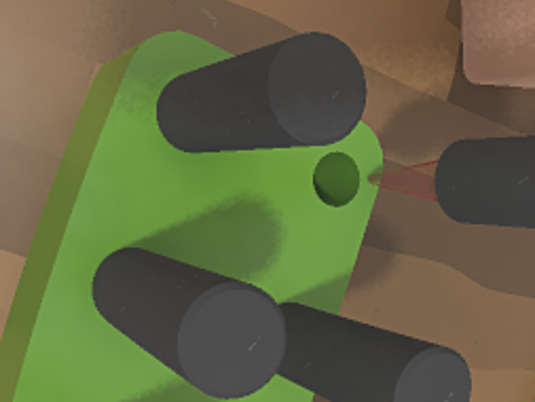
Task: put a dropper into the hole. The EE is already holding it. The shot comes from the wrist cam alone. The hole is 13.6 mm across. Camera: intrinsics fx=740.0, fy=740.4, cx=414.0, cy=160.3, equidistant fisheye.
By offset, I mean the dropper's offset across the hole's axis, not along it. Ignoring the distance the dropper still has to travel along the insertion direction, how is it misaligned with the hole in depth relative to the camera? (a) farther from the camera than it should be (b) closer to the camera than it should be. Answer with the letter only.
a
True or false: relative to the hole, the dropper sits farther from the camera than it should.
True
